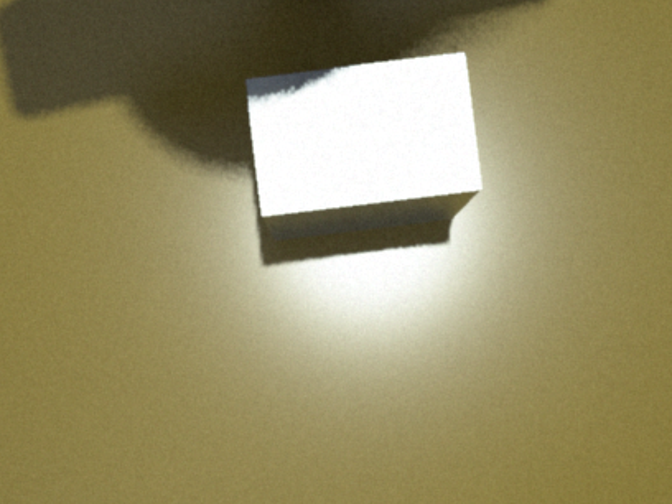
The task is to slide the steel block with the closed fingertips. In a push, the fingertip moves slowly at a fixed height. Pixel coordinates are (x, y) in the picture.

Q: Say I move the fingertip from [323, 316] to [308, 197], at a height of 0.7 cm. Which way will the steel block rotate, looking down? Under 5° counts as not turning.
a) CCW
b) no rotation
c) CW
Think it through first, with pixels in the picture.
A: In the picture, it goes mostly up.
The center of mass is at [360, 156]. Projected to the push's height, it's at [358, 168].
The push's line passes left of the center of mass.
Pushing up, left of the center of mass, turns it clockwise.
Answer: c
